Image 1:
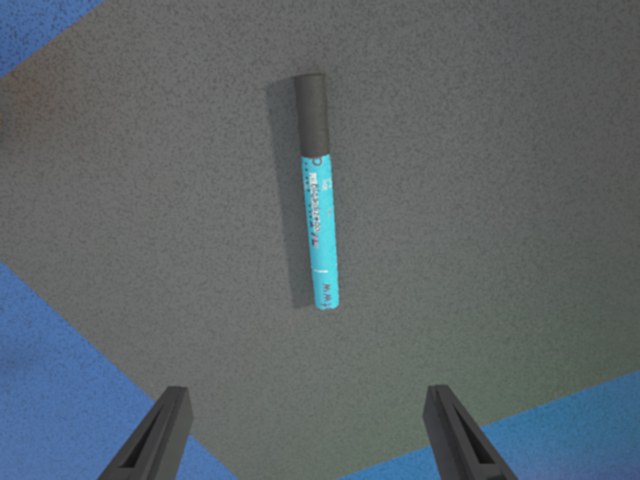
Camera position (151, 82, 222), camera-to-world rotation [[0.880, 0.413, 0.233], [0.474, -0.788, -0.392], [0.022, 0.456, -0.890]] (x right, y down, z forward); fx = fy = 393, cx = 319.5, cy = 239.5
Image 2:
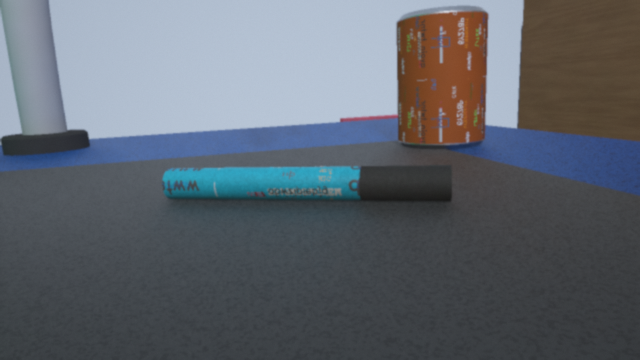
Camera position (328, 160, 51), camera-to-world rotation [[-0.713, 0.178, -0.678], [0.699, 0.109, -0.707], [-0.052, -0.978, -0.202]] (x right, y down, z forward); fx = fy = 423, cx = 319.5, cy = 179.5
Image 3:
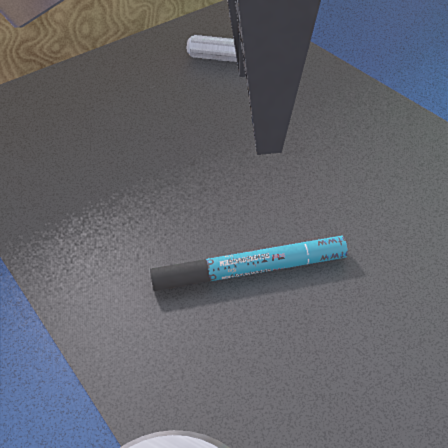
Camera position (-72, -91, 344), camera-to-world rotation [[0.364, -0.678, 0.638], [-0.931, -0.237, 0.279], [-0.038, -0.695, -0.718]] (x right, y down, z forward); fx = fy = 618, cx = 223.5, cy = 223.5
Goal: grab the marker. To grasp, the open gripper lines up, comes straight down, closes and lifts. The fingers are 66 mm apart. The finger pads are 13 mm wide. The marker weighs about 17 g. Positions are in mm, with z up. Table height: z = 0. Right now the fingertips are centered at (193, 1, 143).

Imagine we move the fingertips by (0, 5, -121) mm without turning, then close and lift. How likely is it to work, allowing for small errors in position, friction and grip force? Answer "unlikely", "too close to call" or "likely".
unlikely
